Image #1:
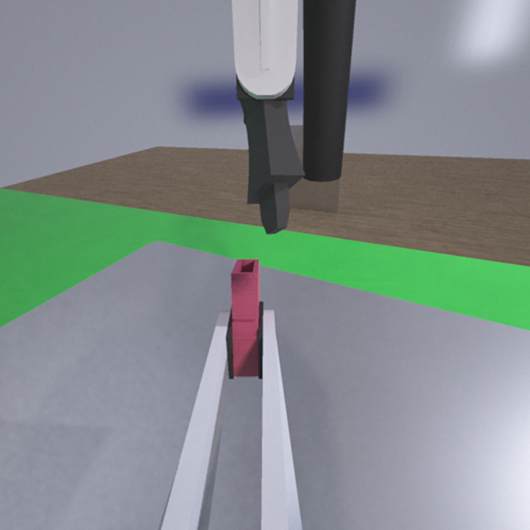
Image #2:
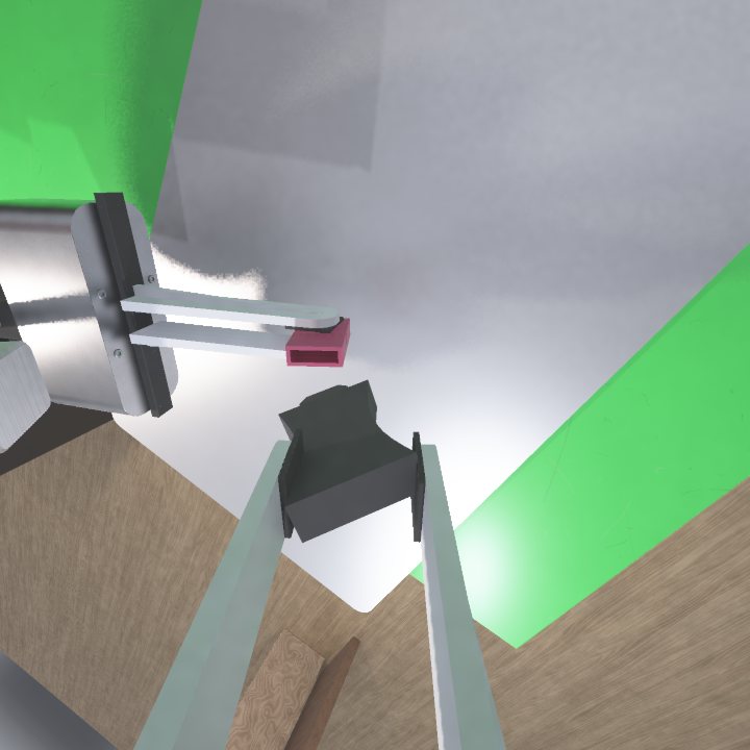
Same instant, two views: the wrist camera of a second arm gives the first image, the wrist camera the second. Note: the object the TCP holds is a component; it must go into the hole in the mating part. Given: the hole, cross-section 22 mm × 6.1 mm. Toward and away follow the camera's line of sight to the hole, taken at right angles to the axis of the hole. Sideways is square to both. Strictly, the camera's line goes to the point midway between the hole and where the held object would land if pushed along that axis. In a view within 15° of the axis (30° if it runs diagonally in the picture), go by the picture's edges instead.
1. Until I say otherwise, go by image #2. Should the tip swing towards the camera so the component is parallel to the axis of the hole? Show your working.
Tip at (323, 394)
50 mm back along its center line: (343, 452)
If it were straight, that would be at (302, 466)
The difference has a component of 22.4 px towards the camera
At about 2.45 px/mm, that's 22.4 / 2.45 = 9.1 mm
Its back end leans asin(9.1 / 50) = 10° that way, so its tip points away from the camera
Answer: yes

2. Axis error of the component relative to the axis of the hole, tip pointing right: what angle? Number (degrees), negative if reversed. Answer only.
-13

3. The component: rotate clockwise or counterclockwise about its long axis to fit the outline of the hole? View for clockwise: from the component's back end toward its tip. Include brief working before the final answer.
Across its tip, its midline runs from (307, 400) to (339, 388)
Matched to the hole, that would run from (306, 396) to (340, 393)
So it's rolled about 17° counterclockwise
Answer: clockwise

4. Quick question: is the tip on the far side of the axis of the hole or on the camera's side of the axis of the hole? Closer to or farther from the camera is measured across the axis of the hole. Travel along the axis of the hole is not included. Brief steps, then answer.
Image #2: tip at (323, 394), hole at (314, 356)
Image #1: tip at (276, 231), hole at (246, 265)
Let g be the gap along the axis, d the offset away from image #2's camera, and s the offset to the right in image #2
s ≈ 9.6 mm
In image #2 it looks 13.9 mm out along the axis: 0.43 g + 0.9 d - 0.05 s = 13.9
In image #1 it looks 14.2 mm out along the axis: 0.97 g - 0.09 d + 0.21 s = 14.2
Solving: g = 13.4 mm, d = 9.6 mm
Answer: far side

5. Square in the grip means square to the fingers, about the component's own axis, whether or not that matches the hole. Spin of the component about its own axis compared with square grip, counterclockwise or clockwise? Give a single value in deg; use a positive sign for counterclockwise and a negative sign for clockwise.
18

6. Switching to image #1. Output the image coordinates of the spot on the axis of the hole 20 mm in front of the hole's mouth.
(245, 216)

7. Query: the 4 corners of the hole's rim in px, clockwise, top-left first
(241, 259), (254, 259), (252, 272), (236, 272)

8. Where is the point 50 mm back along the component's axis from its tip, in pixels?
(264, 115)

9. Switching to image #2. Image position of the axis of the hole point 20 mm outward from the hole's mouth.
(306, 375)

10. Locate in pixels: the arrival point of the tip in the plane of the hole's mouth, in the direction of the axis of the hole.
(327, 381)

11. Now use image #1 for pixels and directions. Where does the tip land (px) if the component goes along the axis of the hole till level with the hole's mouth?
(275, 262)
